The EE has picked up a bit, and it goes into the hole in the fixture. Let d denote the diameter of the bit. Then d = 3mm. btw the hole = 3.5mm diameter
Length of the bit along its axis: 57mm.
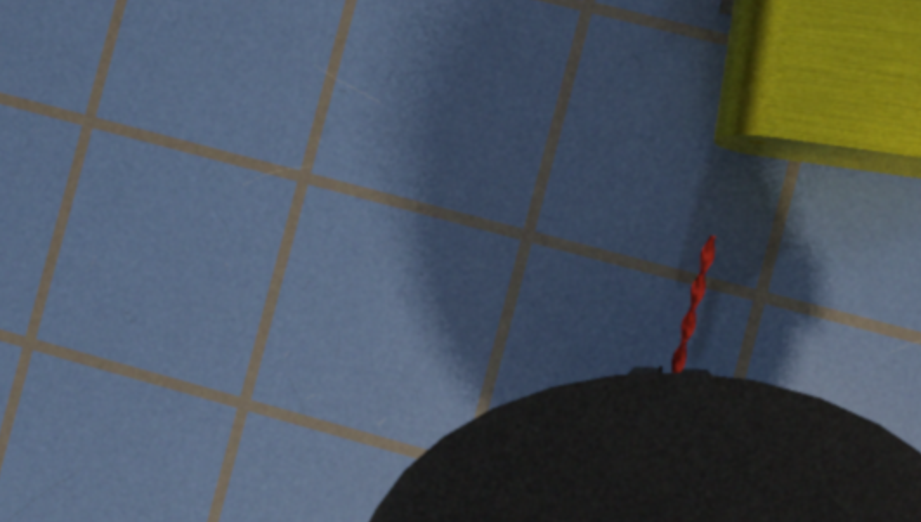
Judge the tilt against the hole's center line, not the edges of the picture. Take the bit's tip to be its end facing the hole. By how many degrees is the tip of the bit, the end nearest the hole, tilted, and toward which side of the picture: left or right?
7° to the right

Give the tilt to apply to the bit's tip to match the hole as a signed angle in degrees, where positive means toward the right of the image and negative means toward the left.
-7°

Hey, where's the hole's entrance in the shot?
(757, 142)

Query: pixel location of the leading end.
(712, 235)

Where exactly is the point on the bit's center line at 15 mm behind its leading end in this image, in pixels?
(694, 304)

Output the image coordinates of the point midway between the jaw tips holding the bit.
(670, 375)

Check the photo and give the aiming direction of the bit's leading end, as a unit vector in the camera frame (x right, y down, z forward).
[0.26, -0.96, -0.01]

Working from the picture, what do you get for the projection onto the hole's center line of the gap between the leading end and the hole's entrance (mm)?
20.6

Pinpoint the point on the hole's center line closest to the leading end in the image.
(743, 239)

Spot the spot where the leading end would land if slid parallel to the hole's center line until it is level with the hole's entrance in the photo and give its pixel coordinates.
(726, 139)
